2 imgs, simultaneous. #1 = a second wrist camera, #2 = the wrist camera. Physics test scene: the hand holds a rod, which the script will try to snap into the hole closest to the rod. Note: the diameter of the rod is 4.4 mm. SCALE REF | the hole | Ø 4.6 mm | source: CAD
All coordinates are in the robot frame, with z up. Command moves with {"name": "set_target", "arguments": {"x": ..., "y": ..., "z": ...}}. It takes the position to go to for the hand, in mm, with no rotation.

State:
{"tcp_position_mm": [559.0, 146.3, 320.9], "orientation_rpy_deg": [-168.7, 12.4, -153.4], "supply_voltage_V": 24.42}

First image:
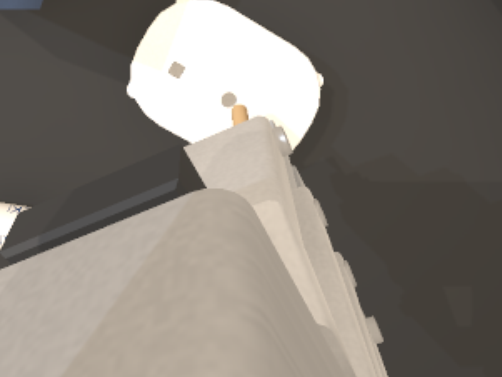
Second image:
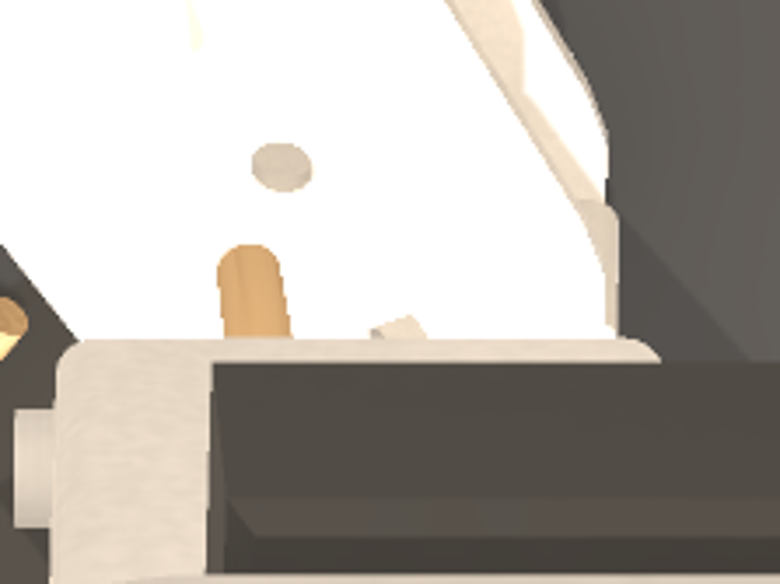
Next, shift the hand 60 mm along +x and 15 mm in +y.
{"name": "set_target", "arguments": {"x": 619.0, "y": 161.3, "z": 320.9}}
